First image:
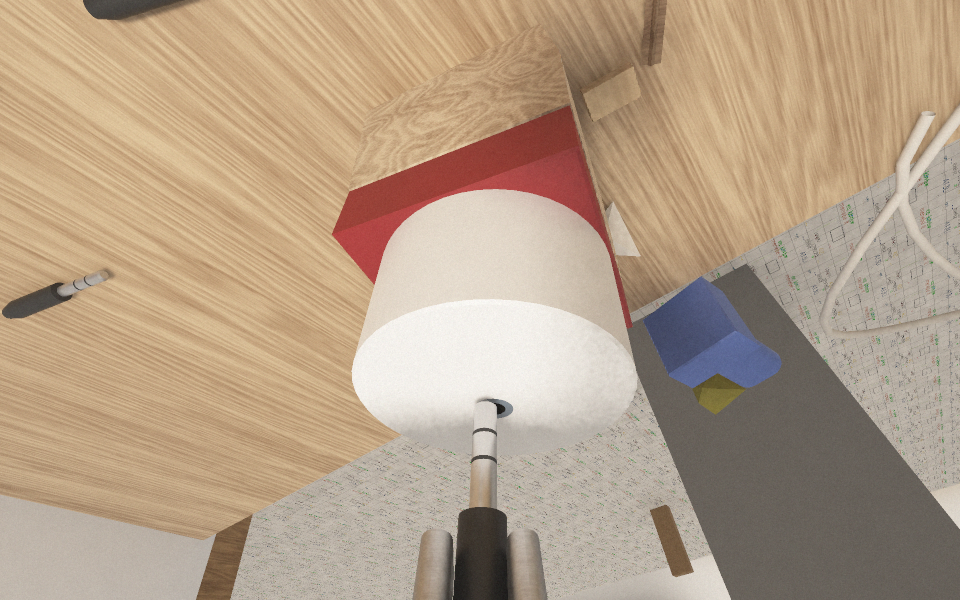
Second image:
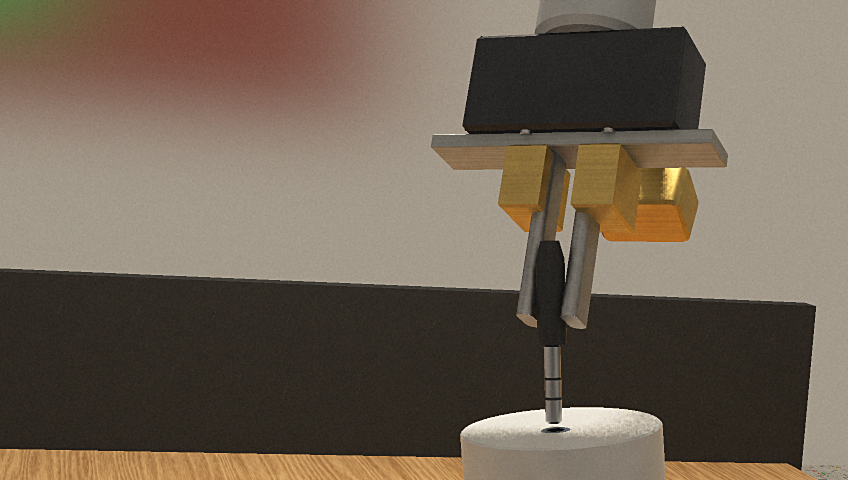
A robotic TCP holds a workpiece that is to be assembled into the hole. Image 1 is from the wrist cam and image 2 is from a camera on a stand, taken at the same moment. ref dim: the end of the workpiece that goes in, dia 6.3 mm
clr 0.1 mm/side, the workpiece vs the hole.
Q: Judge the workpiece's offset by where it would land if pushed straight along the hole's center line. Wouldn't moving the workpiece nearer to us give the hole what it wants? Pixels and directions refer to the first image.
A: No
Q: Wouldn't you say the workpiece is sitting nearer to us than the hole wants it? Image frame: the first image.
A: Yes
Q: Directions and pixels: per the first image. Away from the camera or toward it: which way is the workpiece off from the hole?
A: toward
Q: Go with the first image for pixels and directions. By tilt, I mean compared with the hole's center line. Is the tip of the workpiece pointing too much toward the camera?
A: No
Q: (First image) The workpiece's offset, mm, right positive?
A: -2.4 mm
